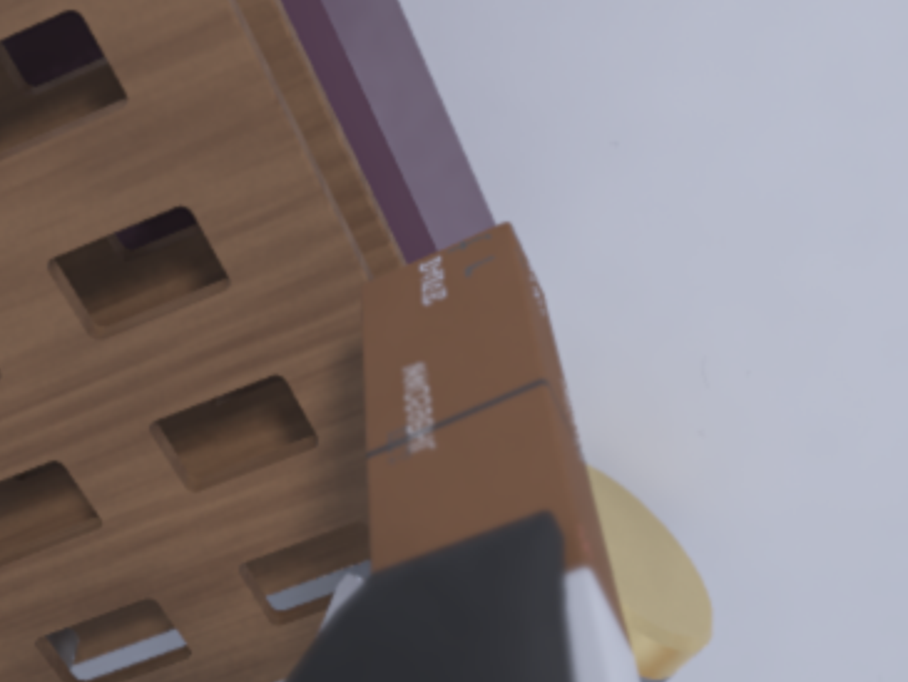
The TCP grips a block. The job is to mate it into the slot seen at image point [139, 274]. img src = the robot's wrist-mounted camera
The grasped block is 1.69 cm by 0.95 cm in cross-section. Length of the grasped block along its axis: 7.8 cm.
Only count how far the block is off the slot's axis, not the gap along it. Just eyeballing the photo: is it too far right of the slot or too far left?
It's too far right.
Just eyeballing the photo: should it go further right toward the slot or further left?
It should go further left.
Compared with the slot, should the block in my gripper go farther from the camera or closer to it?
It should go farther from the camera.
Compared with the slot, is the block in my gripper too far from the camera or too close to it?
It's too close to the camera.
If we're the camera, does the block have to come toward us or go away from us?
away from us
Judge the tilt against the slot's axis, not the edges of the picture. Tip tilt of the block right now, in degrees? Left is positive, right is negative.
+3°
